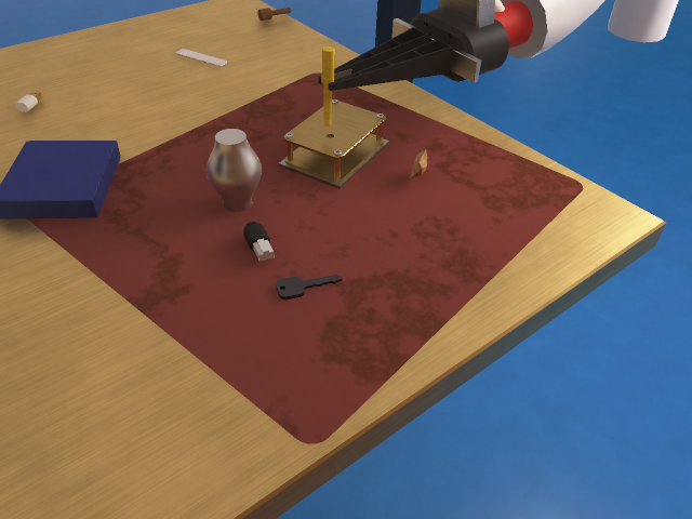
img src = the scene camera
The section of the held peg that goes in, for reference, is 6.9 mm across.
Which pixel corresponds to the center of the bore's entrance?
x=330, y=136
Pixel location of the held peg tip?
x=327, y=125
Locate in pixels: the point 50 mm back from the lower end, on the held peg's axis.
x=328, y=72
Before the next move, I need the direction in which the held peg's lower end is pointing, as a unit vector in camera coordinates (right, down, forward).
[-0.03, 0.74, 0.67]
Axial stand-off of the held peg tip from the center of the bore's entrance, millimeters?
11 mm
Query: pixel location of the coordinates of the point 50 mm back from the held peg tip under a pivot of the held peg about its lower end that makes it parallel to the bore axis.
x=328, y=72
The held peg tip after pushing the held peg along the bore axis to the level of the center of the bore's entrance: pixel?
x=327, y=135
